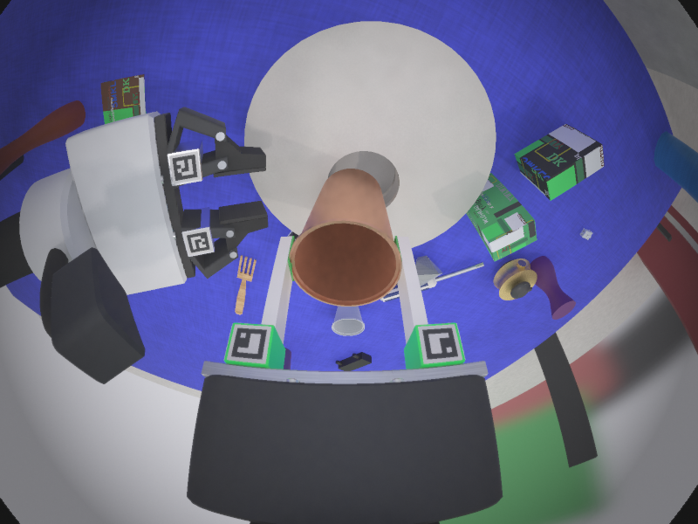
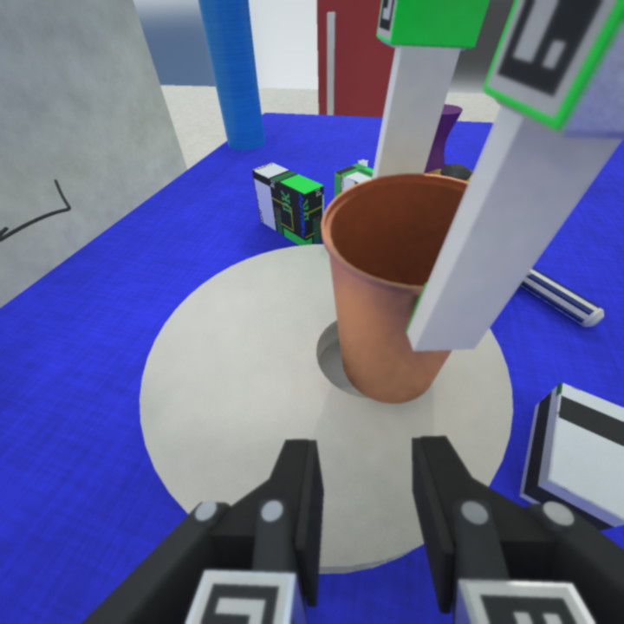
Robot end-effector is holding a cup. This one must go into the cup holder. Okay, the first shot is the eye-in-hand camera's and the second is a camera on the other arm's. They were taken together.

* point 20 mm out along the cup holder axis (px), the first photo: (365, 198)
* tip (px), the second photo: (387, 359)
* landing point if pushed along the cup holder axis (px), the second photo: (386, 364)
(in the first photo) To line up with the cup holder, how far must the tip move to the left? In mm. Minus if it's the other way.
-9
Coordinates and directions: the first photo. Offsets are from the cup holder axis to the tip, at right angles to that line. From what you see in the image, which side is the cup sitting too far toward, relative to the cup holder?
The left
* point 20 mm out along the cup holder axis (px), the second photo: (371, 325)
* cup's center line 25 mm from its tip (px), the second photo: (394, 329)
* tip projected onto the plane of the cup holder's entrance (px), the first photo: (351, 194)
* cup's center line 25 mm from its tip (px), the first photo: (349, 214)
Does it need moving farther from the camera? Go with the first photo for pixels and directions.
No.
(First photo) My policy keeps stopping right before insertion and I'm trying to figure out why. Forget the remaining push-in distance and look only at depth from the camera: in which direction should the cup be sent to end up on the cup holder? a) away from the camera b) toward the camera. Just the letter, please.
b
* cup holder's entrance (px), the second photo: (367, 351)
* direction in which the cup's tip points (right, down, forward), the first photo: [0.06, -0.63, 0.78]
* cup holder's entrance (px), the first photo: (363, 185)
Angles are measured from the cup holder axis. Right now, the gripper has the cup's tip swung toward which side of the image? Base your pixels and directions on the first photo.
Right
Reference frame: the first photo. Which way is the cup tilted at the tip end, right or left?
Right
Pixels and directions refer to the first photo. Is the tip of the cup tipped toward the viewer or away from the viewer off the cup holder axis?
away
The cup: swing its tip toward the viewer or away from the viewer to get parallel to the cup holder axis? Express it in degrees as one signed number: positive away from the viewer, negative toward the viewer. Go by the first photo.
-4
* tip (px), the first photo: (351, 197)
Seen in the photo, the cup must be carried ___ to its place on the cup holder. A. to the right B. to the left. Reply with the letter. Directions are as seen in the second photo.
B
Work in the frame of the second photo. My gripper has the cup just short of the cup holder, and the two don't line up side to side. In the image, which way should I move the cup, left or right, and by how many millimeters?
Left, 10 mm
